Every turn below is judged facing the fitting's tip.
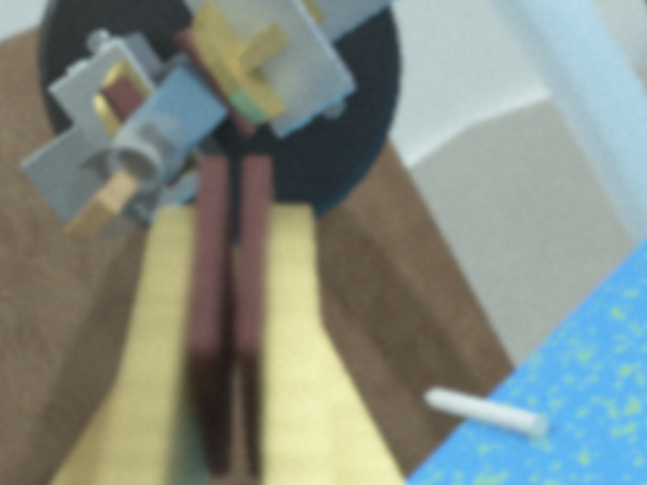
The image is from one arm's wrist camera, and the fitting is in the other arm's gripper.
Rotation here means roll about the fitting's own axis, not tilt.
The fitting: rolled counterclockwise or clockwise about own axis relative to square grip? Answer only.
Counterclockwise
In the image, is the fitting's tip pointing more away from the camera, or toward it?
Toward
